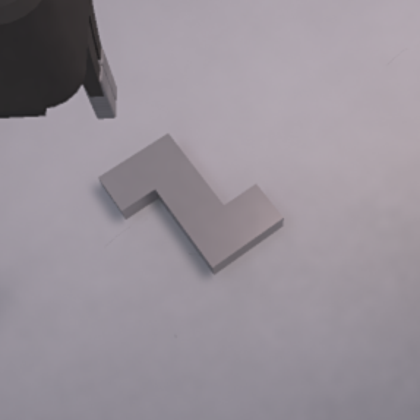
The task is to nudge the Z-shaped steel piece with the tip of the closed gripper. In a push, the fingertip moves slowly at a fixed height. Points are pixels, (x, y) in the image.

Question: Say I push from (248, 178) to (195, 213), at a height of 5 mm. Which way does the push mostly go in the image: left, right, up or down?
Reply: left

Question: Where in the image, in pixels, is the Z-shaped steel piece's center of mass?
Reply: (190, 201)

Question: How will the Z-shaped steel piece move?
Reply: It slides, and turns clockwise by about 20° (seen from above).
